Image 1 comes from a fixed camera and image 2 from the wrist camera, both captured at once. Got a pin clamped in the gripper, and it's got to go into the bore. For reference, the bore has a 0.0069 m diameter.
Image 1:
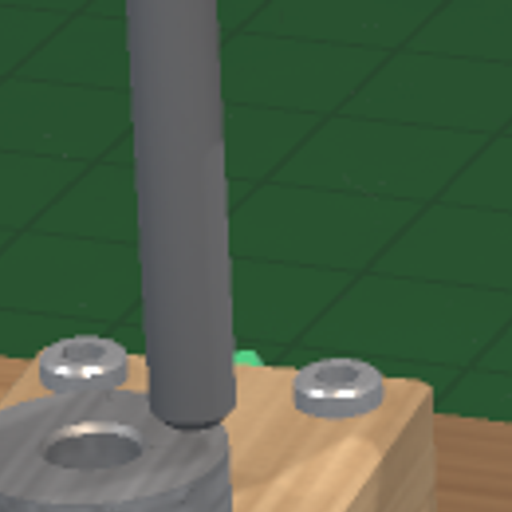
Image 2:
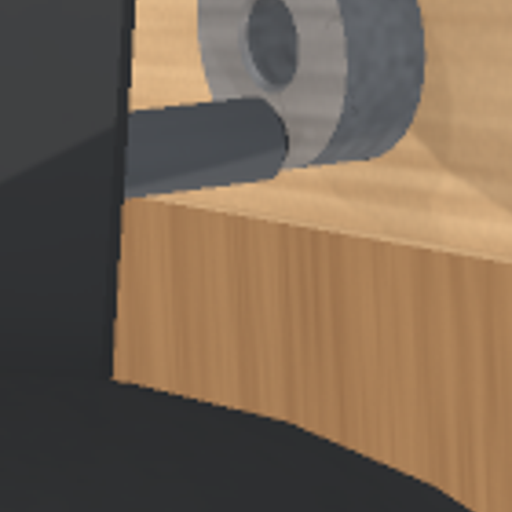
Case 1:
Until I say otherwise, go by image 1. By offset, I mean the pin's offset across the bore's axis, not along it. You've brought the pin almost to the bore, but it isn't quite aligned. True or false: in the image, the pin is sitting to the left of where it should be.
False
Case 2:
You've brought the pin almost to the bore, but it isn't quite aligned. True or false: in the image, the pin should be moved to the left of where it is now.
True
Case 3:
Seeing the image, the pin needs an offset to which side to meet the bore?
The left
